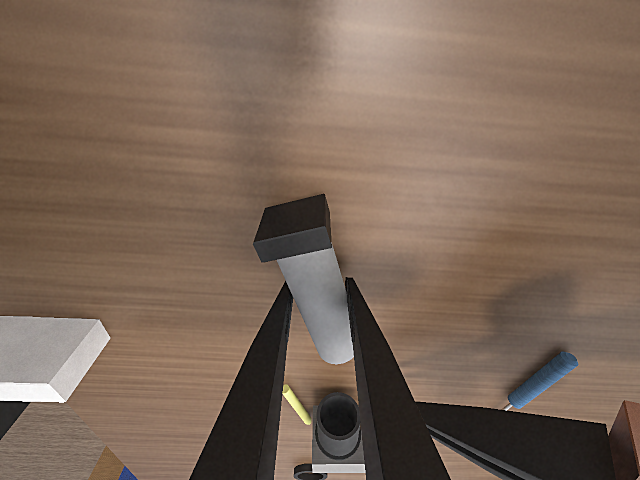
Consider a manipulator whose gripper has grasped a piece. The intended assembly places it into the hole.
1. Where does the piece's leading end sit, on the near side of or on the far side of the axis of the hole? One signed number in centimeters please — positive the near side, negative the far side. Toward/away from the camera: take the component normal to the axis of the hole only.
-0.3

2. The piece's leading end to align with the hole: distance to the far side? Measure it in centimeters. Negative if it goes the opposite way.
-0.3

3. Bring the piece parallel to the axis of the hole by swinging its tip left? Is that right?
yes

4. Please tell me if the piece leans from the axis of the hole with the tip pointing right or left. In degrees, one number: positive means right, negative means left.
13.5

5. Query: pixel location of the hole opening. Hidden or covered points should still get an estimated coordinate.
[338, 414]

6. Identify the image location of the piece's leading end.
[338, 343]

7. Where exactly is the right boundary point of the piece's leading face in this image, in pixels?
[360, 341]

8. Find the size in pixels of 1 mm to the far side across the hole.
1.6

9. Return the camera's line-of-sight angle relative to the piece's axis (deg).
36.7°

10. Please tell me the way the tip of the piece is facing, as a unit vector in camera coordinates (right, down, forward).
[0.26, 0.80, 0.55]

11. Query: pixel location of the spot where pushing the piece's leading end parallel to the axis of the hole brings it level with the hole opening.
[336, 409]

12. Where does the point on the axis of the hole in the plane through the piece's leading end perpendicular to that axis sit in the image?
[340, 349]

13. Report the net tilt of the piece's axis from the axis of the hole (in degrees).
13.5°
